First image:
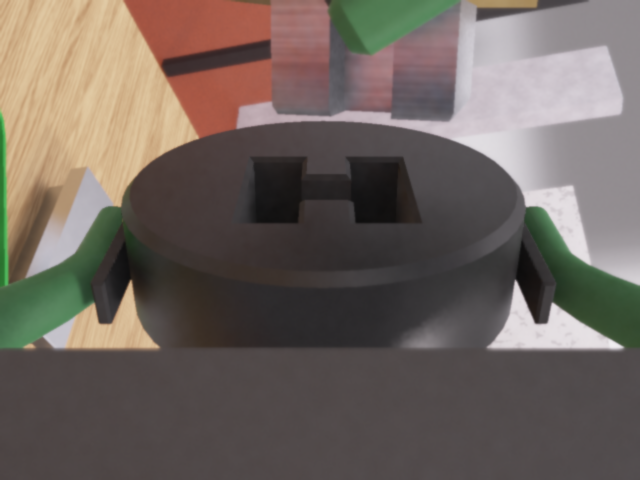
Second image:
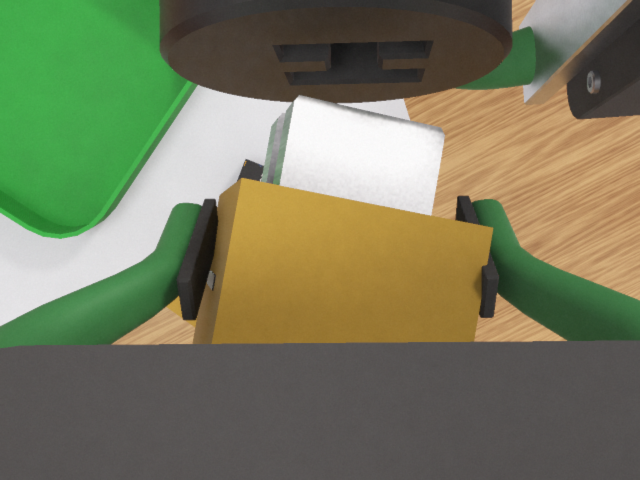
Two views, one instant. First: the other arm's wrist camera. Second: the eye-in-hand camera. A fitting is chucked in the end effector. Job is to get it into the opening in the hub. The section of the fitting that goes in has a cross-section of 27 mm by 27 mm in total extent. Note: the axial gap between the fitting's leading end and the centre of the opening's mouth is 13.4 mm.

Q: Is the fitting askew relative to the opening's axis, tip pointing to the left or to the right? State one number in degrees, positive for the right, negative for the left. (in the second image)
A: 10.6

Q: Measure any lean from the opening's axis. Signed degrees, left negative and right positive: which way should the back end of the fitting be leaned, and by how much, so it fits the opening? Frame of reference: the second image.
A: +10.6°

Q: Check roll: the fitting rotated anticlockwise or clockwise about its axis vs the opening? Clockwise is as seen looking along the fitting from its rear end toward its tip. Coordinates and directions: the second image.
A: Clockwise

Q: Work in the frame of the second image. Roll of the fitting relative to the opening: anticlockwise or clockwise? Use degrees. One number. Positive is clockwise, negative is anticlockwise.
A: 16.3

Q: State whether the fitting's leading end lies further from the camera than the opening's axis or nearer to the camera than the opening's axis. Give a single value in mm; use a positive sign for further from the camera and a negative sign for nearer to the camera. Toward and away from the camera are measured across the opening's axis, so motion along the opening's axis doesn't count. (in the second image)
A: -8

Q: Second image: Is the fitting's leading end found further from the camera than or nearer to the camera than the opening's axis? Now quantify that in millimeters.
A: Nearer, 8 mm

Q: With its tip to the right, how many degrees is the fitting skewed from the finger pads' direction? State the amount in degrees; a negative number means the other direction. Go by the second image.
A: 10.6

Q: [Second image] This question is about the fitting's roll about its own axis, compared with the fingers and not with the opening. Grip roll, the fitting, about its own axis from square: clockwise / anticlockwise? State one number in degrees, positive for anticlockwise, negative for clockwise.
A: -13.9
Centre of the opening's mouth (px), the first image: (326, 186)
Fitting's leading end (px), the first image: (378, 109)
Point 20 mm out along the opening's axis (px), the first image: (326, 69)
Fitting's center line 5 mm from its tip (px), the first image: (379, 78)
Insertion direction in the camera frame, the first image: [0.00, 0.89, 0.46]
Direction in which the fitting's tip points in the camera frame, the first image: [-0.01, 0.96, 0.28]
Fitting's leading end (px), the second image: (352, 123)
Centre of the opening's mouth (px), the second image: (353, 65)
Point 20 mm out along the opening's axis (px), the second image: (355, 164)
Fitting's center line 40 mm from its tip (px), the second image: (315, 332)
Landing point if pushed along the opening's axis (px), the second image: (351, 52)
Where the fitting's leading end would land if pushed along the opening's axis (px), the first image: (375, 185)

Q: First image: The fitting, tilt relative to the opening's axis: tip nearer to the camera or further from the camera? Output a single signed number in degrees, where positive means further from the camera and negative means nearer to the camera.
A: -10.6

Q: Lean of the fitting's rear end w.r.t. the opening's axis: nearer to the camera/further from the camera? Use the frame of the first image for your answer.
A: Further
